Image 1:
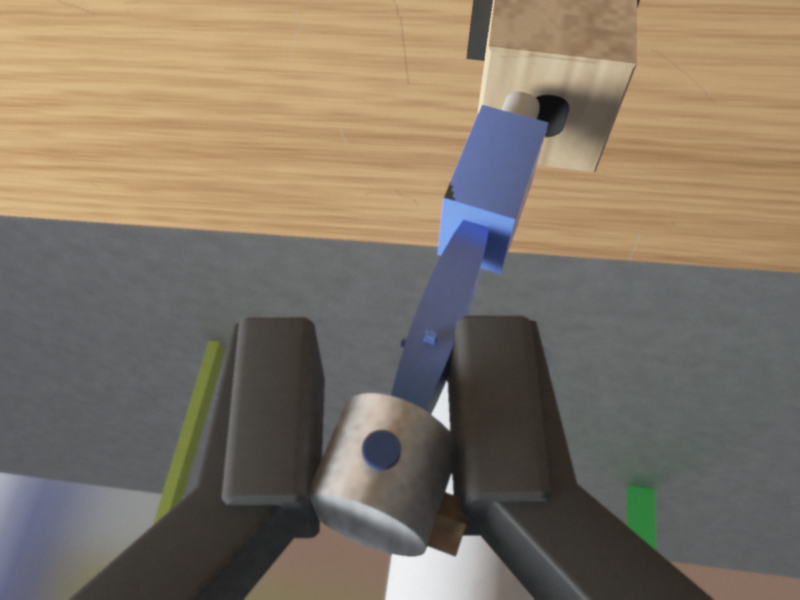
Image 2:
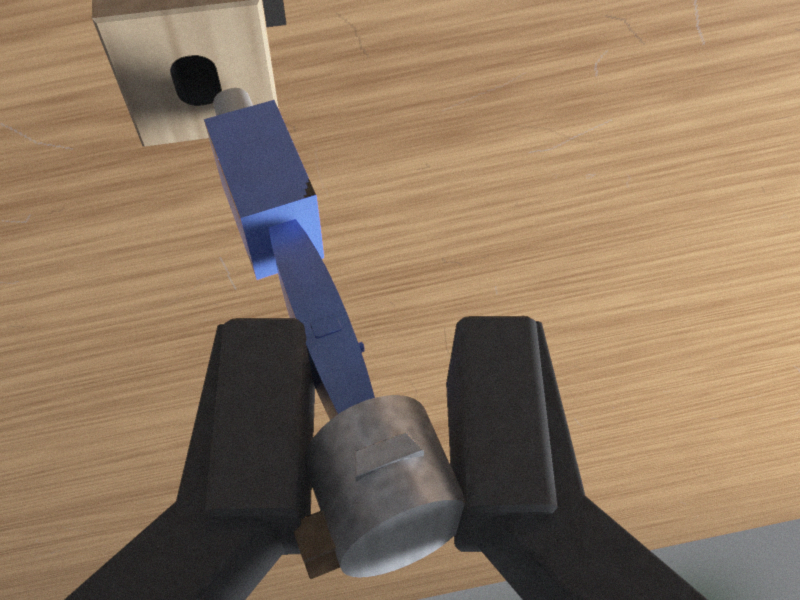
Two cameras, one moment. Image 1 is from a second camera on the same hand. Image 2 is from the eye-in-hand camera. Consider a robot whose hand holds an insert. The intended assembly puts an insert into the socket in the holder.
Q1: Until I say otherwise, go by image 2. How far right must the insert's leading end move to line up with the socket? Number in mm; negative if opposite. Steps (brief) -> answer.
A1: Tip at (233, 109), socket at (196, 81)
Gap along the axis ≈ 2.4 mm
Pushed straight in, it lands at (231, 95)
Its miss has a component of 33.4 px right
Scale that way ≈ 8.36 px/mm
Offset = 33.4 / 8.36 = 4.0 mm
Final answer: -4.0

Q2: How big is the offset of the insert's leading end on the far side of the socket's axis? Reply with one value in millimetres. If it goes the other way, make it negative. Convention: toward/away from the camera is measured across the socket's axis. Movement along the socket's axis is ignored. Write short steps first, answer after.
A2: Image 2: tip at (233, 109), socket at (196, 81)
Image 1: tip at (521, 111), socket at (546, 116)
Let g be the gap along the axis, d the offset away from image 2's camera, and s the offset to the right in image 2
s ≈ 4.0 mm
In image 2 it looks 3.4 mm out along the axis: 0.7 g + 0.72 d - 0.02 s = 3.4
In image 1 it looks -0.6 mm out along the axis: 0.73 g - 0.66 d - 0.16 s = -0.6
Solving: g = 2.4 mm, d = 2.5 mm
Final answer: 2.5

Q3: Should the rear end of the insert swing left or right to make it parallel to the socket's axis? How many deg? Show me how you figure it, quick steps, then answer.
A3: Tip at (233, 109)
50 mm back along its center line: (381, 479)
If it were straight, that would be at (278, 510)
The difference has a component of 104.7 px right
At about 10.81 px/mm, that's 104.7 / 10.81 = 9.7 mm
Its rear end leans asin(9.7 / 50) = 11° that way, so its tip points left
Final answer: 11° left

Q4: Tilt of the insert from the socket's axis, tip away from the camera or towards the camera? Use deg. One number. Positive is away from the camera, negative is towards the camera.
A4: 2

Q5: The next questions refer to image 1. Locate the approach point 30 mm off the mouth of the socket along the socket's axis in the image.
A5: (531, 311)

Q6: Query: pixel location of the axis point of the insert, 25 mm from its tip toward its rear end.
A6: (462, 267)

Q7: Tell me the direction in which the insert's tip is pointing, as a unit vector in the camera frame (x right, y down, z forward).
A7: [0.34, -0.83, 0.44]

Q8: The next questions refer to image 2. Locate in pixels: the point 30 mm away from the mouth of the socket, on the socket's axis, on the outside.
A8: (214, 293)

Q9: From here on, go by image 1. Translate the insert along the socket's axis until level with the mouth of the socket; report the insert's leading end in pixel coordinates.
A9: (522, 97)

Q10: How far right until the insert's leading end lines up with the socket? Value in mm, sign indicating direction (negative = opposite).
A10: 3.3
